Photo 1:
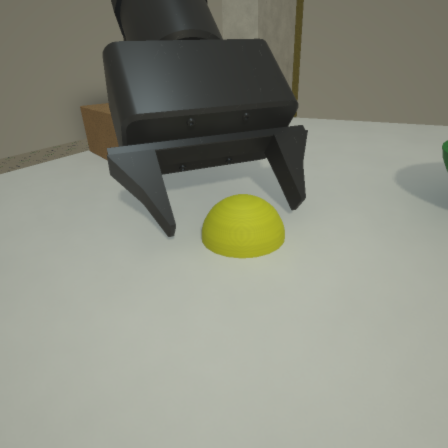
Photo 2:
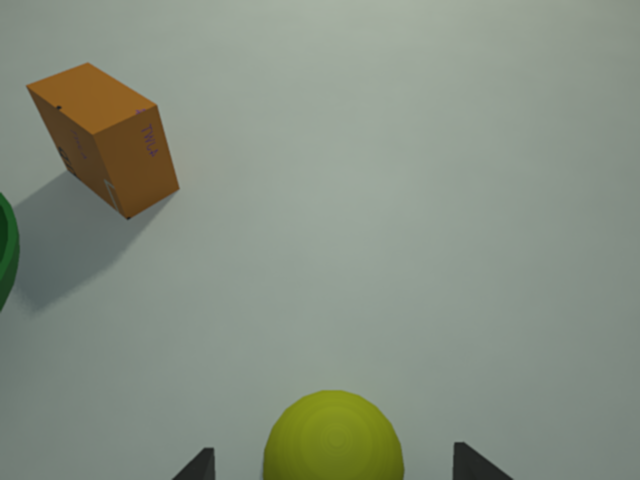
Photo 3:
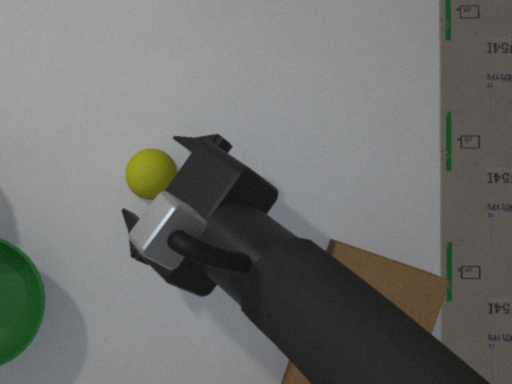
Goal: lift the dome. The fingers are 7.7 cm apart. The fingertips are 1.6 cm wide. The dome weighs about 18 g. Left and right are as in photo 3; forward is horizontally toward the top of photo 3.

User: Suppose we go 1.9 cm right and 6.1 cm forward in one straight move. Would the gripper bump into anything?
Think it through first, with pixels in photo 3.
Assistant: Path of the gripper's tip: (152, 176) to (173, 109)
Height above the table: 1.0 cm to 1.0 cm
After 1.6 cm, a finger hits the dome at (139, 196).
Answer: Yes
